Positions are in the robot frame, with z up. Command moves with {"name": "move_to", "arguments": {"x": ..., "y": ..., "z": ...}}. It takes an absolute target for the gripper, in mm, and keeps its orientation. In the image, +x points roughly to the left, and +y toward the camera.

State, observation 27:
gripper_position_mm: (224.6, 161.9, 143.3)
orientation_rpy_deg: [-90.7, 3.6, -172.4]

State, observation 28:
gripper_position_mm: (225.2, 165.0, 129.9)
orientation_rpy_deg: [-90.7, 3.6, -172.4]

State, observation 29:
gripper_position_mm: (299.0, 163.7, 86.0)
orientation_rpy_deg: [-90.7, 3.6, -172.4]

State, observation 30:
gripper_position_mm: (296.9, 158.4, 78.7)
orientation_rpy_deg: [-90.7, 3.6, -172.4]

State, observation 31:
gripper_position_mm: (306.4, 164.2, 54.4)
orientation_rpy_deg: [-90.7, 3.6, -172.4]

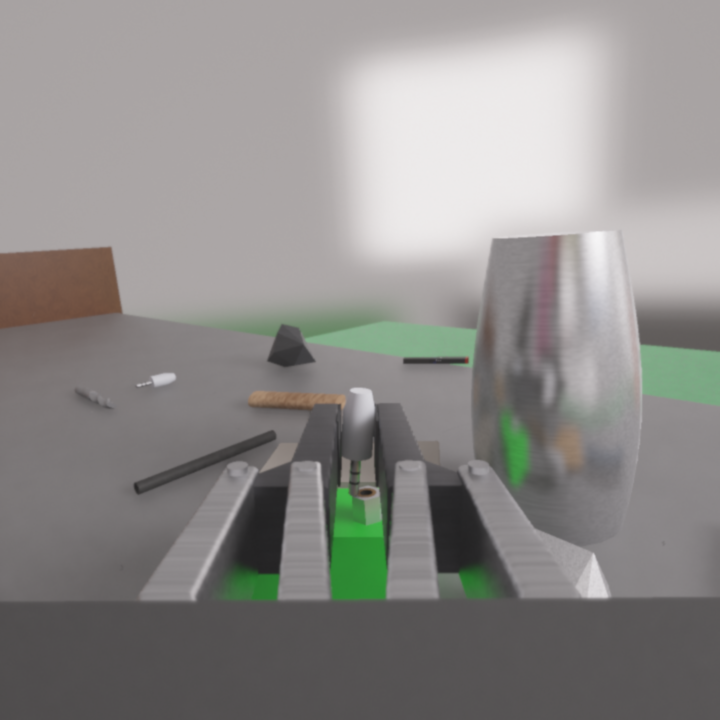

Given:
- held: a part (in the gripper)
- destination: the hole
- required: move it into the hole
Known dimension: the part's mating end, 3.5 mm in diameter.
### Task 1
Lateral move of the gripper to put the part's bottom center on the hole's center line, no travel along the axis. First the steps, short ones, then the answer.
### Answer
Now at (306.4, 164.2, 54.4)
Move by (-4.0, -2.0, 0.0)
x: 306.4 - 4.0 = 302.4
y: 164.2 - 2.0 = 162.2
z: 54.4 + 0.0 = 54.4
Answer: {"name": "move_to", "arguments": {"x": 302.4, "y": 162.2, "z": 54.4}}
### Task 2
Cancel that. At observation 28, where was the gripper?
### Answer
(225.2, 165.0, 129.9)
